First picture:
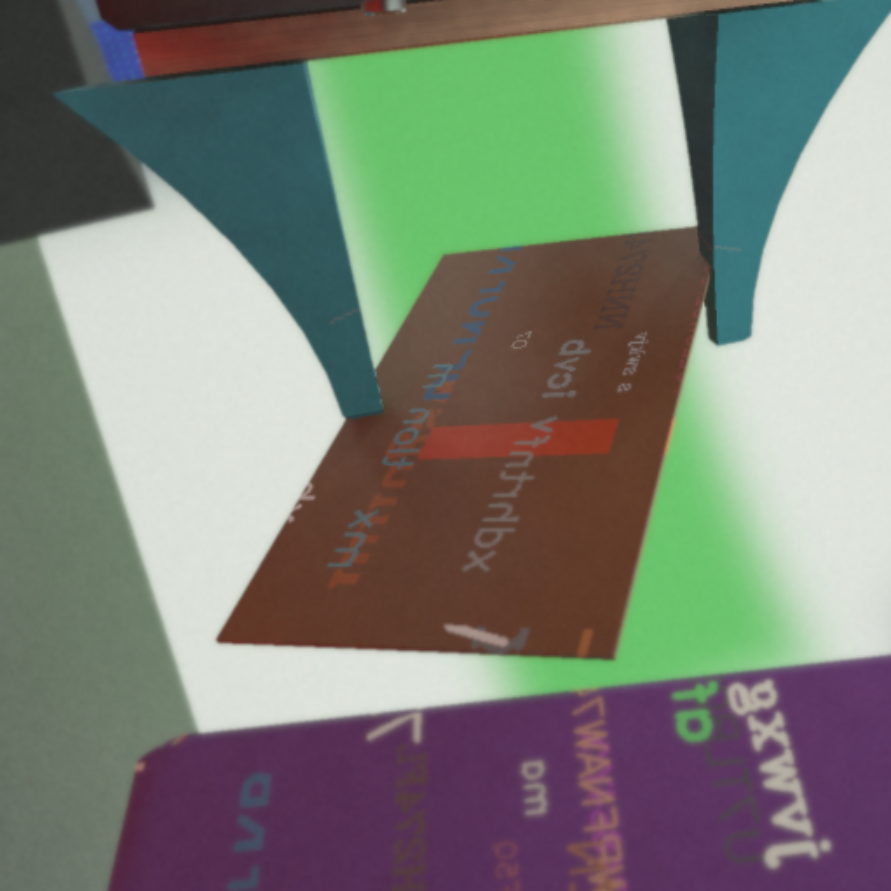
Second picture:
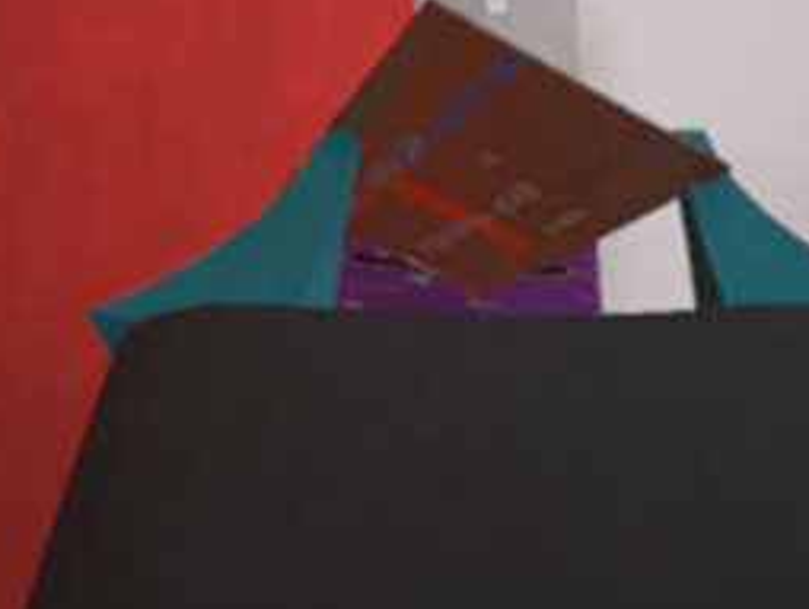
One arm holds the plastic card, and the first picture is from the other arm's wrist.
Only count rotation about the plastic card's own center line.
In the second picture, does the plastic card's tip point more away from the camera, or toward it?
Away

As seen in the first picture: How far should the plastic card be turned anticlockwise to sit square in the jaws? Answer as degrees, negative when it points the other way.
-16

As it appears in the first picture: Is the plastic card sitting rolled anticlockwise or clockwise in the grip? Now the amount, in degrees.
Anticlockwise, 16°

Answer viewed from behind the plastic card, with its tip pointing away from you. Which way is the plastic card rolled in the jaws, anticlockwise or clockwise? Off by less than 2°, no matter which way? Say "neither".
Clockwise
